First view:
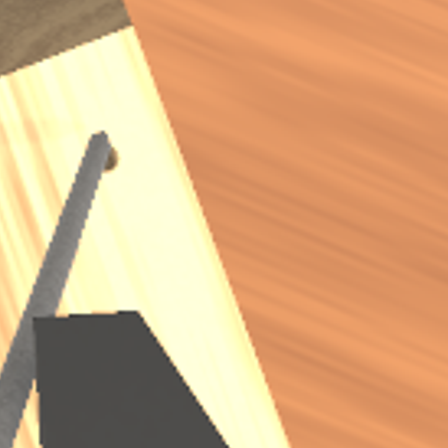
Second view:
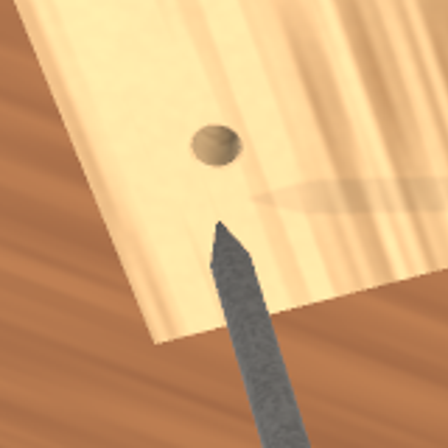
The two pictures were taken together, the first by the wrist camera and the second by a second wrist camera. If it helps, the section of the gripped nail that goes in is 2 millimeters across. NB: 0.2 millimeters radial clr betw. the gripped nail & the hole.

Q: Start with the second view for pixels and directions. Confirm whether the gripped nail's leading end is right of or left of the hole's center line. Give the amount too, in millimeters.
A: 0.5 mm right

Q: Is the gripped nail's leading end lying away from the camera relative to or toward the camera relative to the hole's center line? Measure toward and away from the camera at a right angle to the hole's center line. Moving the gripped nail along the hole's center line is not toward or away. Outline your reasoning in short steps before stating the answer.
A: The second view: tip at [219, 224], hole at [216, 147]
The first view: tip at [104, 132], hole at [106, 158]
Let g be the gap along the axis, d the offset away from the second view's camera, and s the offset to the right in the second view
s ≈ 0.5 mm
In the second view it looks 3.7 mm out along the axis: 0.54 g + 0.84 d = 3.7
In the first view it looks -2.1 mm out along the axis: 0.41 g - 0.87 d - 0.26 s = -2.1
Solving: g = 1.9 mm, d = 3.2 mm
=> Away

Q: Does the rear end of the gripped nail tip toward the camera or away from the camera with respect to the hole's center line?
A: Away

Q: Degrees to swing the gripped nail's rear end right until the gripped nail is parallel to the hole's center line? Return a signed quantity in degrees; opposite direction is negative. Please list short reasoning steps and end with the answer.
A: Tip at [219, 224]
10 mm back along its center line: [260, 359]
If it were straight, that would be at [207, 351]
The difference has a component of 53.3 px right
At about 21.99 px/mm, that's 53.3 / 21.99 = 2.4 mm
Its rear end leans asin(2.4 / 10) = 14° that way, so its tip points left
=> -14
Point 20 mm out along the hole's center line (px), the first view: [136, 279]
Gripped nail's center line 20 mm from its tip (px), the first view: [69, 228]
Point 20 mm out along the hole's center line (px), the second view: [190, 410]
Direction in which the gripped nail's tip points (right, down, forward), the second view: [-0.25, -0.42, 0.87]
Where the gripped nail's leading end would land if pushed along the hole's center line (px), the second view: [221, 202]
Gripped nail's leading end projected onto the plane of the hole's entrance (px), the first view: [101, 123]
